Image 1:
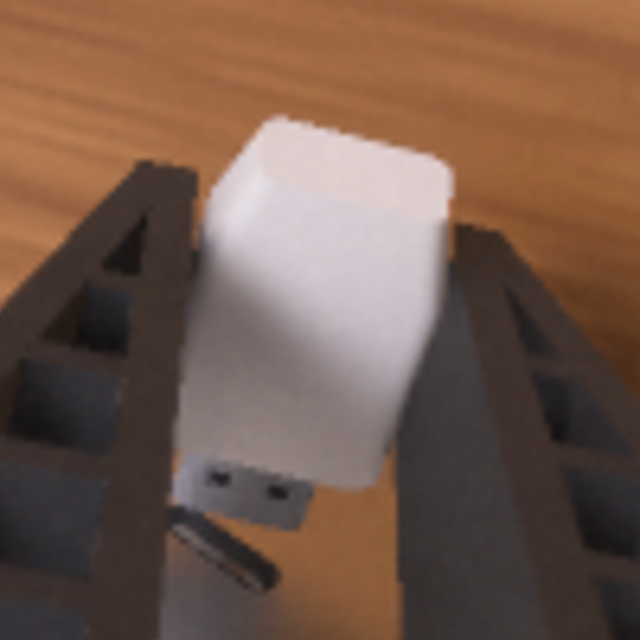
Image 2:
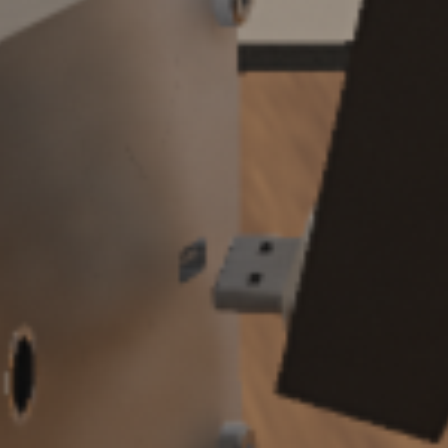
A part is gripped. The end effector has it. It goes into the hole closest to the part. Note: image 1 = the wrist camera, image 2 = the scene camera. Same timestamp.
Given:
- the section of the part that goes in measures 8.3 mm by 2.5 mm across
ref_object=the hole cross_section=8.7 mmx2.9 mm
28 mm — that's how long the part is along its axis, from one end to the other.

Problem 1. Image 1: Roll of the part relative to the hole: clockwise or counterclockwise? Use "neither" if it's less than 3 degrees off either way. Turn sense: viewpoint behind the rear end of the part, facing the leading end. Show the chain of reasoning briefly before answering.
Across its leading end, its midline runs from [172, 492] to [302, 523]
Matched to the hole, that would run from [186, 469] to [289, 546]
So it's rolled about 32° counterclockwise
So: counterclockwise
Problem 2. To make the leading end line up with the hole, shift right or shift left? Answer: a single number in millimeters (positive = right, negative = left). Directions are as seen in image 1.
-0.3
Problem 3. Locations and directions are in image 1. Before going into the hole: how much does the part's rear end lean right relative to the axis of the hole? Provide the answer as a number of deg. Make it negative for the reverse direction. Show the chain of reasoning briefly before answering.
Leading end at [237, 507]
20 mm back along its center line: [319, 272]
If it were straight, that would be at [308, 264]
The difference has a component of 12.6 px right
At about 17.47 px/mm, that's 12.6 / 17.47 = 0.7 mm
Its rear end leans asin(0.7 / 20) = 2° that way, so its leading end points left
So: 2
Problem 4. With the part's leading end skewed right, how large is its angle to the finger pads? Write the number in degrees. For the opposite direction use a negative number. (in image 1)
-3
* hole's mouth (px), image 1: [220, 547]
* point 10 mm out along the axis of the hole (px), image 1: [254, 431]
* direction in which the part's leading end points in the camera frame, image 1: [-0.25, 0.76, 0.60]
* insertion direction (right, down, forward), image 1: [-0.22, 0.78, 0.58]
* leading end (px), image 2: [225, 272]
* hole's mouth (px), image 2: [192, 260]
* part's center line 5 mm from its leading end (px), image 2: [282, 275]
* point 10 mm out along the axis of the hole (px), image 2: [308, 265]
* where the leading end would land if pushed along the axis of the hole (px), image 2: [192, 271]
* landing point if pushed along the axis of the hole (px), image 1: [228, 539]
